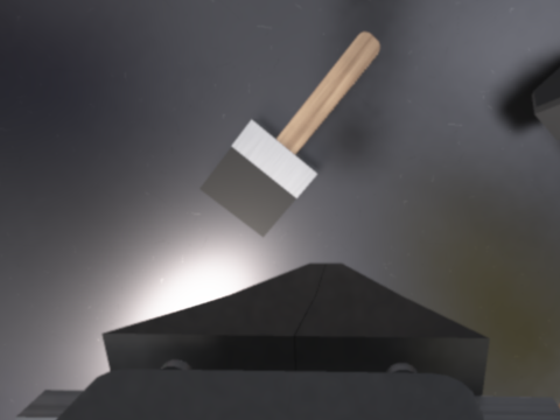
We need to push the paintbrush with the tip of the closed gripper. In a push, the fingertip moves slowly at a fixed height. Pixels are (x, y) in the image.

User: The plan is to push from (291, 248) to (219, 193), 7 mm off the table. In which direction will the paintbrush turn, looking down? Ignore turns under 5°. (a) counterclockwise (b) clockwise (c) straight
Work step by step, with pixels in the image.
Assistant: In the image, it goes mostly left.
The center of mass is at (282, 152).
The push's line passes below the center of mass.
Pushing left, below the center of mass, turns it clockwise.
Answer: b
